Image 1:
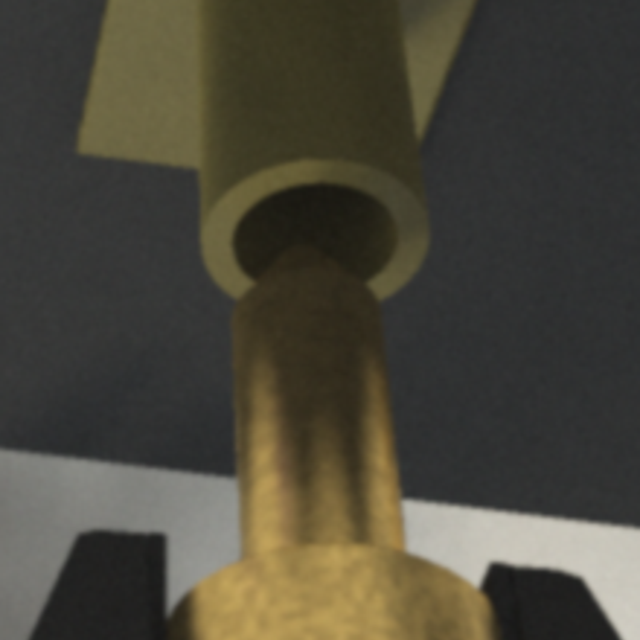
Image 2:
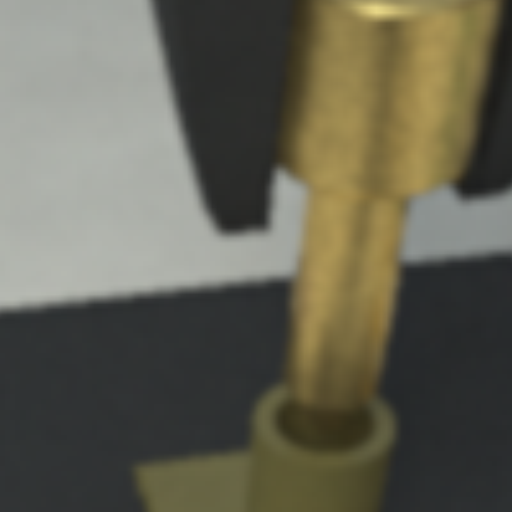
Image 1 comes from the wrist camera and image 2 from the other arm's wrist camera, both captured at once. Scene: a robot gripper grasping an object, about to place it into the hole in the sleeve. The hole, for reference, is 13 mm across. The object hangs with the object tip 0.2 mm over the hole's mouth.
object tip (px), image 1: (301, 255)
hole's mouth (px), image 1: (314, 241)
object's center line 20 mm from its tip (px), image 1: (315, 452)
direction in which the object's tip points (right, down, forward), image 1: [0.08, -0.74, 0.67]
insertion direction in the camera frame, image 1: [0.08, -0.74, 0.67]
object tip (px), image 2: (323, 428)
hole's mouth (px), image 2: (324, 421)
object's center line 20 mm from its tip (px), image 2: (345, 283)
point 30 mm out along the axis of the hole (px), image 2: (358, 193)
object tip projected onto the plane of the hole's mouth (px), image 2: (323, 429)
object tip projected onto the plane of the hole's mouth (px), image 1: (301, 254)
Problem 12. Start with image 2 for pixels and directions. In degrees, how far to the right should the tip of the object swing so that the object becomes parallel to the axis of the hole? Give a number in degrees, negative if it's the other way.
0
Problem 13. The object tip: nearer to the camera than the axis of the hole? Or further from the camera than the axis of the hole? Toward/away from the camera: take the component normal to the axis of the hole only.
nearer
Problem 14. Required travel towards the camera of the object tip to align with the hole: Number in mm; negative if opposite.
-1.7
